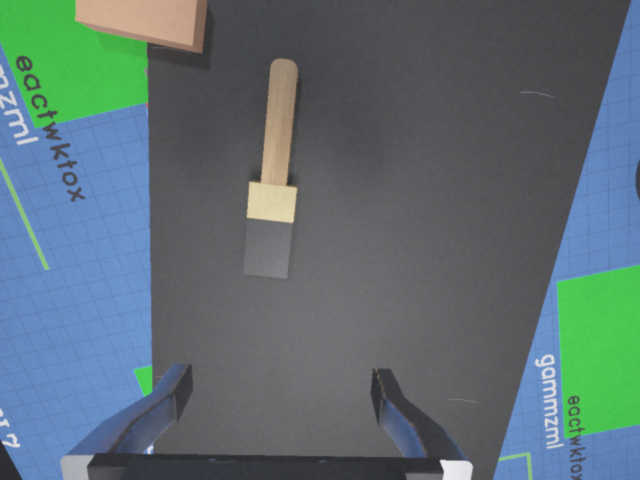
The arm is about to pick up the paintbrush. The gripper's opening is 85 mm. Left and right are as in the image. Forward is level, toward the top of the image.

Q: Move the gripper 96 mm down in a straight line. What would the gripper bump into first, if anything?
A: Nothing
